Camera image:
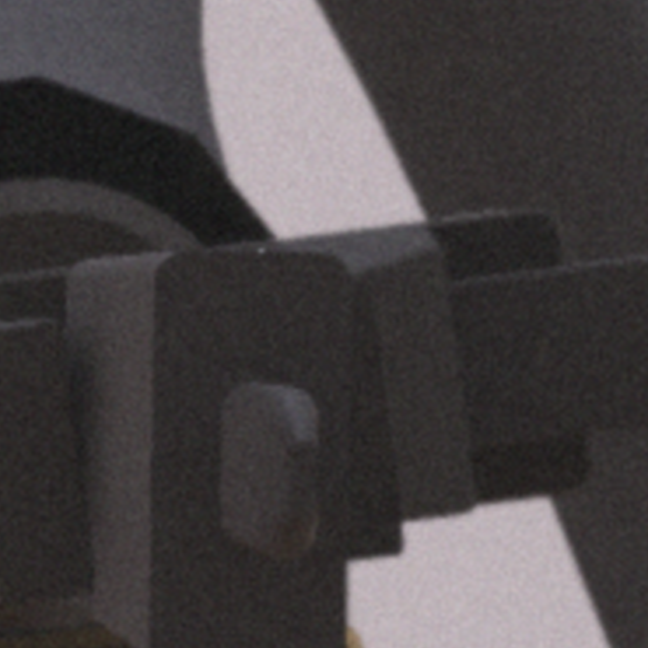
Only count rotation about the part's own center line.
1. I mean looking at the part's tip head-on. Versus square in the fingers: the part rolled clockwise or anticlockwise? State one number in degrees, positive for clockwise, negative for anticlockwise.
8
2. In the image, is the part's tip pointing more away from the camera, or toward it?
toward
